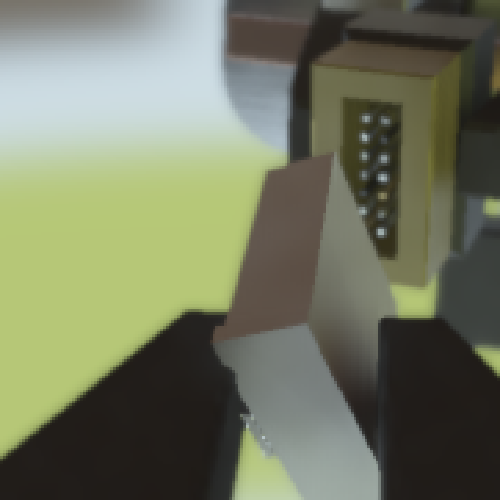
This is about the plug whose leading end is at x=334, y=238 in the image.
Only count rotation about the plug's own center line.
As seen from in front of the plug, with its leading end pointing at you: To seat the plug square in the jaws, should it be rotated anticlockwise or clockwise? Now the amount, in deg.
20° anticlockwise
